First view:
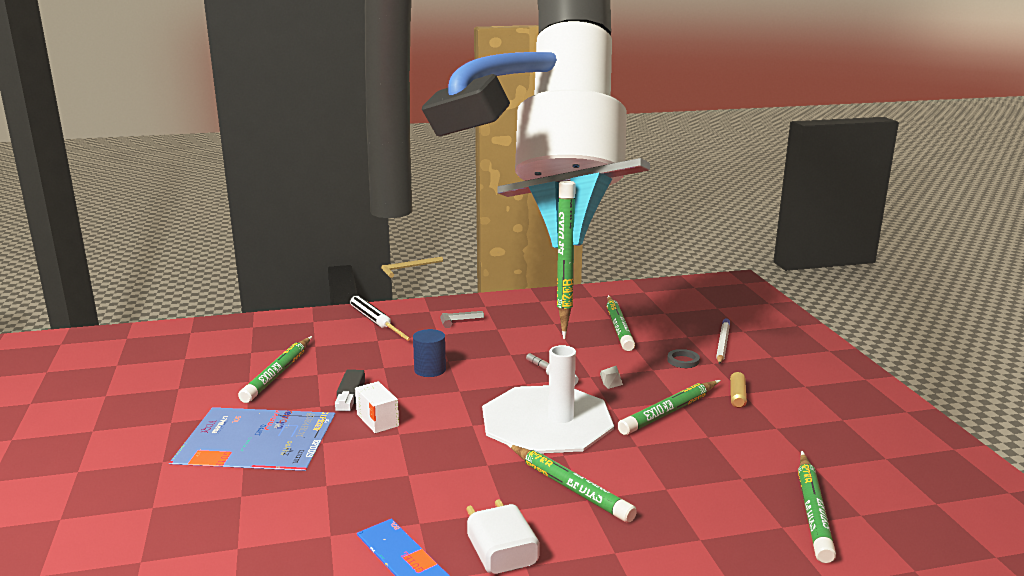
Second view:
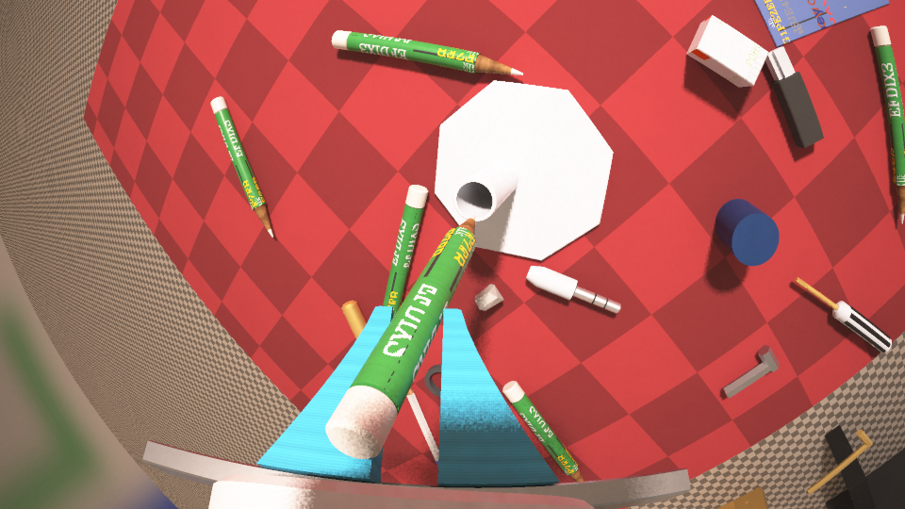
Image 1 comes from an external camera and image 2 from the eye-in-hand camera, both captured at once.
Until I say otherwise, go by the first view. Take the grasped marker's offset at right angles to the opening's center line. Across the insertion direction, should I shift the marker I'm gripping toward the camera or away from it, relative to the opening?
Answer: I should shift it toward the camera.
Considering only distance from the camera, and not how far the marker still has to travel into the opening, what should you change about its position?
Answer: Move it closer to the camera
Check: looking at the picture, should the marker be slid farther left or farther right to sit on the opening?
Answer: Farther left
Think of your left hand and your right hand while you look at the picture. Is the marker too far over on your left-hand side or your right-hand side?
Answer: It's too far over on the right-hand side.
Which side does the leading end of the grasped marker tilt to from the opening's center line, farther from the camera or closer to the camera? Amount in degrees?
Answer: 7° closer
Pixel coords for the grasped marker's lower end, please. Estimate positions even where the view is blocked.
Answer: (564, 338)
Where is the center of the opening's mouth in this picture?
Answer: (562, 350)
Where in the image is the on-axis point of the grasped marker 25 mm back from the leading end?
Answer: (564, 306)
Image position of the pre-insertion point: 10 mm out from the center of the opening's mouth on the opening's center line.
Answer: (563, 338)
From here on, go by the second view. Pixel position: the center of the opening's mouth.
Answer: (474, 200)
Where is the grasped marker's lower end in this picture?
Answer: (474, 216)
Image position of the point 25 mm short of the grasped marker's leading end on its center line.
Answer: (460, 241)
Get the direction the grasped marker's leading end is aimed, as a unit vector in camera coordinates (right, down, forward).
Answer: [0.25, -0.44, 0.86]
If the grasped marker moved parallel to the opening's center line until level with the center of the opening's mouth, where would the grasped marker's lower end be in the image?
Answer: (478, 212)
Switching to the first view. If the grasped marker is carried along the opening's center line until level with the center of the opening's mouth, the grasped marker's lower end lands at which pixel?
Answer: (564, 347)
